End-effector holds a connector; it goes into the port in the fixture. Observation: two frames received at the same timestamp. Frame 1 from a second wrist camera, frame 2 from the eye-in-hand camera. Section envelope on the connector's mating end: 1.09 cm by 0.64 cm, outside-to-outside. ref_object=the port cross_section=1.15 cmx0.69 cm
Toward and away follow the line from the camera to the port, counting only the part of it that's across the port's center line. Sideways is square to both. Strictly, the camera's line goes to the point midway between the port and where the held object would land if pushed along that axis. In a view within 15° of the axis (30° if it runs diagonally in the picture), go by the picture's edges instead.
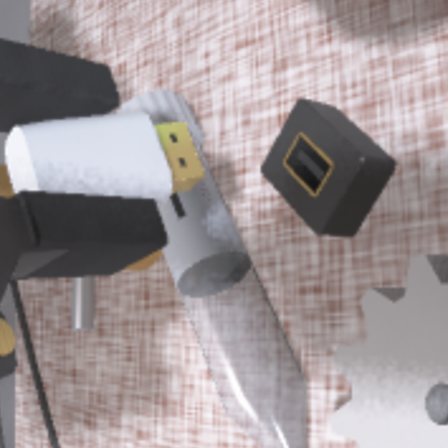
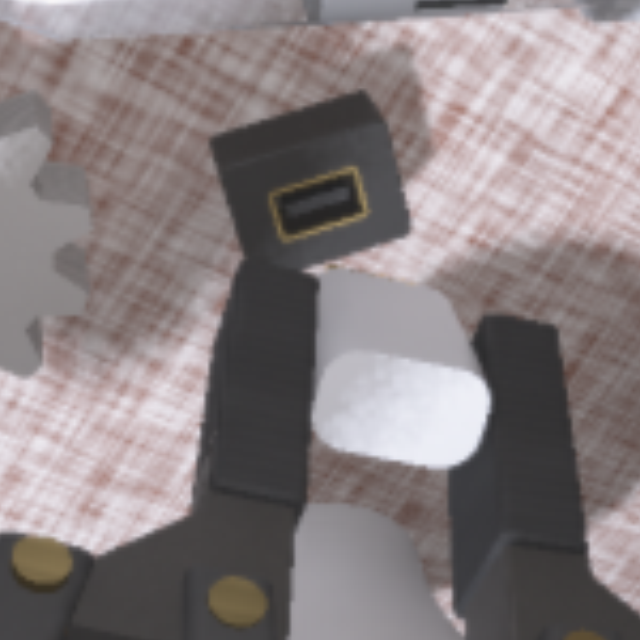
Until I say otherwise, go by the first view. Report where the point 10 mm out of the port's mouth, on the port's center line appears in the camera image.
[272, 157]
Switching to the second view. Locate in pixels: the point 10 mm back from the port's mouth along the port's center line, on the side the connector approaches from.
[334, 239]
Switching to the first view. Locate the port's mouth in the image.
[307, 164]
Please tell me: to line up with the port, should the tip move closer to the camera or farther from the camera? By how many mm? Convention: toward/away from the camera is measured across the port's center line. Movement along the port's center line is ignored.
1.4 mm closer
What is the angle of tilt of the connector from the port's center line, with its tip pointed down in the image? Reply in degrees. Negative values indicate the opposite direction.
-14.4
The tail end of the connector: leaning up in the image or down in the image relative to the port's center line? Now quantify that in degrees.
14.4 deg down
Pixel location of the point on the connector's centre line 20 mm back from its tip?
[88, 169]
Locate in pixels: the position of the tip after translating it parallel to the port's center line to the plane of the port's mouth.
[300, 175]
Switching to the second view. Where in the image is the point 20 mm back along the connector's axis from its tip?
[386, 362]
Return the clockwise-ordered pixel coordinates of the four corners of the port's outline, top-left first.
[272, 195], [353, 170], [364, 213], [284, 238]
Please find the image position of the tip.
[366, 298]
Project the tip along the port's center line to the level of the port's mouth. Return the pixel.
[315, 187]
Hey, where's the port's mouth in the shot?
[318, 204]
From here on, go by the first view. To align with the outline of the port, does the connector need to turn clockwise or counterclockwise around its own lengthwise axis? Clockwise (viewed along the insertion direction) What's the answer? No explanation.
Counterclockwise
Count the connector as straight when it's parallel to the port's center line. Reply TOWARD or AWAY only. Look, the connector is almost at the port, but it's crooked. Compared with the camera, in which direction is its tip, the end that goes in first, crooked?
TOWARD
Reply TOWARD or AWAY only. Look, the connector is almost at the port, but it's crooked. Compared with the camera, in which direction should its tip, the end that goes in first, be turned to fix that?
AWAY
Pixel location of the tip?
[187, 156]
